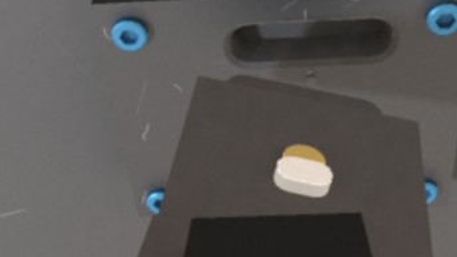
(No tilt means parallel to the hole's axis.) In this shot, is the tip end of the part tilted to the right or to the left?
It's tilted to the right.
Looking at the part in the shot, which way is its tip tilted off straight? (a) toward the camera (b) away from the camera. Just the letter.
b
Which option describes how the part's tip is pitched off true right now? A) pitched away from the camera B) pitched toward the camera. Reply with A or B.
A
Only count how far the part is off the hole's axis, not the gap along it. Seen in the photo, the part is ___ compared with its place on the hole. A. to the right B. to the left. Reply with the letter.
B
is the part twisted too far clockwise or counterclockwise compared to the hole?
clockwise
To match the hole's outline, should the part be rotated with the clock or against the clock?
against
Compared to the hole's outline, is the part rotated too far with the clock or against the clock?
with
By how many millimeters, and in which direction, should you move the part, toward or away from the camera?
2.8 mm toward the camera
